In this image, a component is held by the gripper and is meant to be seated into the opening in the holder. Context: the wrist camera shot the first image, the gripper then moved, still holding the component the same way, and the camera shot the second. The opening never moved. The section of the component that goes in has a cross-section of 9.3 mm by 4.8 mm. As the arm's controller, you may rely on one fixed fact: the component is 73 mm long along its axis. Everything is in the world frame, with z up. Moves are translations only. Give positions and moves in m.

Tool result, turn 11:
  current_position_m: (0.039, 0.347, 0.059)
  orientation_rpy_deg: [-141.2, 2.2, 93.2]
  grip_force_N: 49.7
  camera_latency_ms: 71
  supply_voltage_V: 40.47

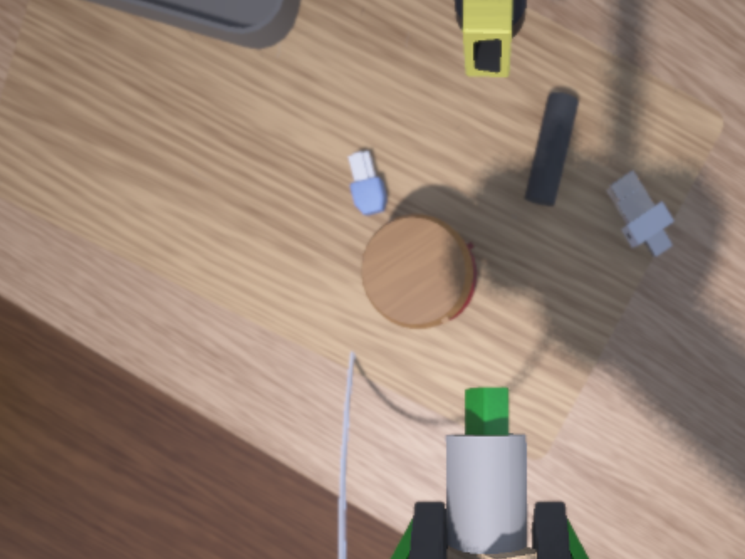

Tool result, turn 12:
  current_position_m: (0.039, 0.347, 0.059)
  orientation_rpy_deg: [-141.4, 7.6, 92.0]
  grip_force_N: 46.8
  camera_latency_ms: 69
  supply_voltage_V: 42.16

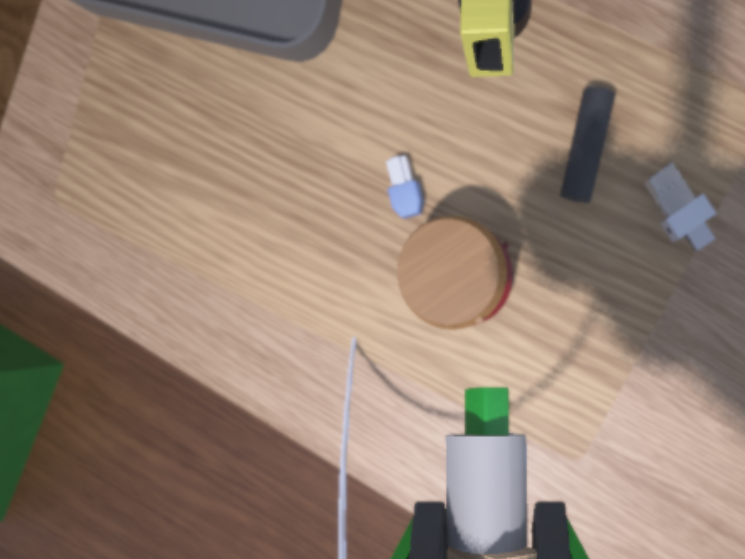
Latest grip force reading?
46.8 N
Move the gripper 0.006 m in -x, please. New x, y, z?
(0.033, 0.347, 0.059)
